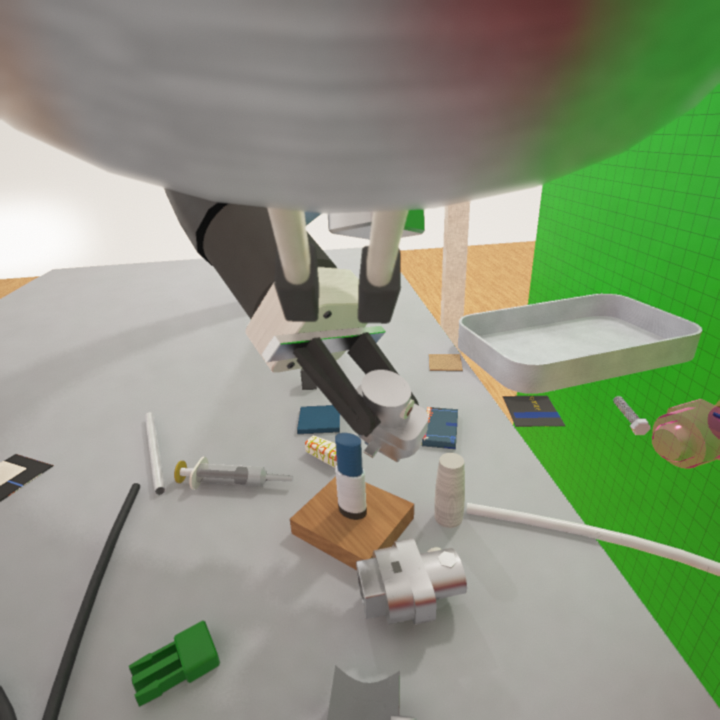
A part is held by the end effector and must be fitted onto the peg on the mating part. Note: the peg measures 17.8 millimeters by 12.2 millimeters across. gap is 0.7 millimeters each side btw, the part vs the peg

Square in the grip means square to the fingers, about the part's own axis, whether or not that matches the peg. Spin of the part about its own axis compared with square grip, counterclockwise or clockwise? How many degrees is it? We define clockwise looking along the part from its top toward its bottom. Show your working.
Across its bottom, its midline runs from (372, 432) to (406, 451)
Square in the fingers, that would run from (374, 429) to (404, 453)
So it's rolled about 9° counterclockwise
So: 9° counterclockwise
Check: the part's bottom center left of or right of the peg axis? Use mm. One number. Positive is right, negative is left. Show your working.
Bottom at (388, 441), peg at (348, 439)
Gap along the axis ≈ 5.6 mm
Pushed straight on, it lands at (388, 449)
Its miss has a component of 40.5 px right
Scale that way ≈ 1.69 px/mm
Offset = 40.5 / 1.69 = 24.0 mm
So: 24.0
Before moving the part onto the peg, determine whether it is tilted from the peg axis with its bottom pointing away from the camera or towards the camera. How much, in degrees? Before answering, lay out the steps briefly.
If it were straight, the part would be seen about 54° from end-on
It's seen about 28° from end-on
Its top leans 54 - 28 = 26° towards the camera, so its bottom points away from the camera
So: 26° away
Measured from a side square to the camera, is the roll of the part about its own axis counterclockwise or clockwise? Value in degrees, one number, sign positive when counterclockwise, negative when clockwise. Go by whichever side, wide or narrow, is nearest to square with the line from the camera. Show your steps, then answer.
Across its bottom, its midline runs from (372, 432) to (406, 451)
Square to the camera, that would run from (368, 442) to (409, 440)
So it's rolled about 35° clockwise
So: -35
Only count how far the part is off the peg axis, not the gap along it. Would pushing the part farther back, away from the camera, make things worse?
No
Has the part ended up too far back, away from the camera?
No
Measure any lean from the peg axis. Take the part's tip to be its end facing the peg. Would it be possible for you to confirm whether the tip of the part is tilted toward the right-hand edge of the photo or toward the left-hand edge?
It is tilted toward the right-hand edge.
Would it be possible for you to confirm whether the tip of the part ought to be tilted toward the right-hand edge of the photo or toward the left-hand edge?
It ought to be tilted toward the left-hand edge.
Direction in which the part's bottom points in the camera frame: [0.08, 0.62, 0.78]
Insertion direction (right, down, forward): [0.04, 0.89, 0.44]
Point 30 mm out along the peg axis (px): (345, 396)
